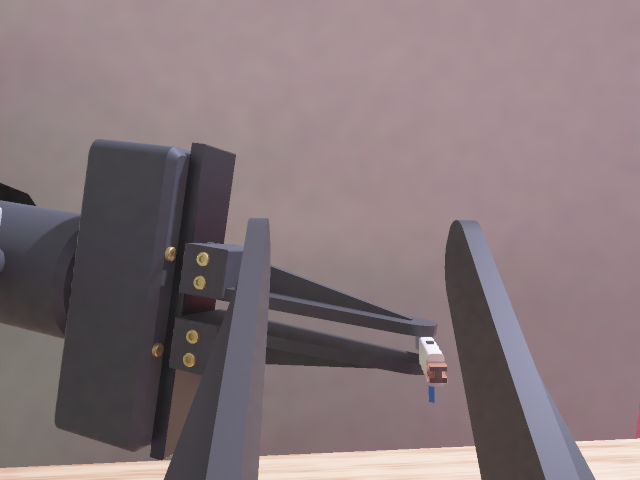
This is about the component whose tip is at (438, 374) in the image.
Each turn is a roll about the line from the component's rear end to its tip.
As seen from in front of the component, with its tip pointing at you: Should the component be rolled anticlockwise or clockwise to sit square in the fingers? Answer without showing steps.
Clockwise

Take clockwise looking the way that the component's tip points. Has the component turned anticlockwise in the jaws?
No

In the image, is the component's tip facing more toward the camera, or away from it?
Toward

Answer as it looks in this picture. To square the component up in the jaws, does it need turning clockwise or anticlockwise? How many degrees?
9.0° clockwise
